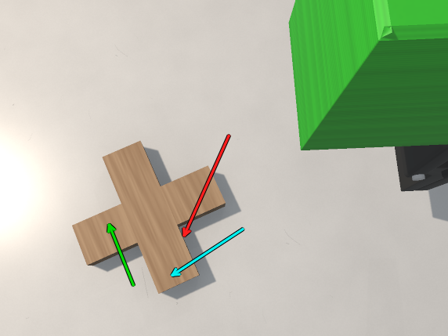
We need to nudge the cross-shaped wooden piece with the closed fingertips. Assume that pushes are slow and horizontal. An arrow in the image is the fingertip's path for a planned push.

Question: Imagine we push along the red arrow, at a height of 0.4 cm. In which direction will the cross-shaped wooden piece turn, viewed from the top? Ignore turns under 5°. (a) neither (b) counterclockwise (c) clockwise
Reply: c
